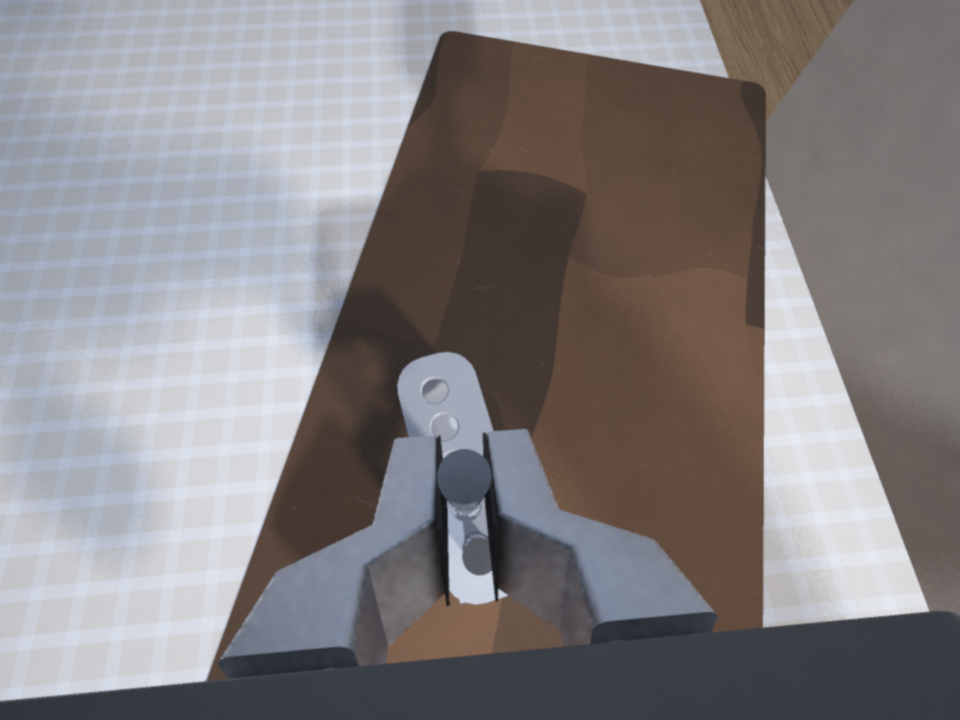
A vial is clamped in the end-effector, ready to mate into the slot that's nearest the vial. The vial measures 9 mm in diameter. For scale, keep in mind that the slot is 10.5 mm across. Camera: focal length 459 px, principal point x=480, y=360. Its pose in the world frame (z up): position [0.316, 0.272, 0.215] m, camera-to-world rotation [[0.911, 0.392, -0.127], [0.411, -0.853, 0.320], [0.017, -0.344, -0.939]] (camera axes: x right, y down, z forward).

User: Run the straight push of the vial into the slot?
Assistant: Yes. It's lined up and straight, so push it straight in.
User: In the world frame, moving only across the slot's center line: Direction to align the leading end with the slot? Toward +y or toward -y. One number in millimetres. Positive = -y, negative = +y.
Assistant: 0.2
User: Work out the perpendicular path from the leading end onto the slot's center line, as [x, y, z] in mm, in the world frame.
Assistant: [-0.2, -0.2, 0.0]
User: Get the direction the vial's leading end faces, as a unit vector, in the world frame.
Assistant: [-0.01, -0.01, -1.00]
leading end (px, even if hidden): x=466, y=503
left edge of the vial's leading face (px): x=454, y=503
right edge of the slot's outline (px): x=480, y=505
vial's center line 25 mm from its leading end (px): x=465, y=499
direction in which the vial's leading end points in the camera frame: [-0.02, 0.35, 0.94]
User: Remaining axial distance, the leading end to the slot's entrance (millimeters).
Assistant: Can't tell exactly when looking along the axis: roughly 6 to 25 mm. A look from the side would settle it.
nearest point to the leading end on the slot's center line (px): x=465, y=504
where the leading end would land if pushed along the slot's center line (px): x=466, y=505
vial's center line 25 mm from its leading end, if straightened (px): x=465, y=499
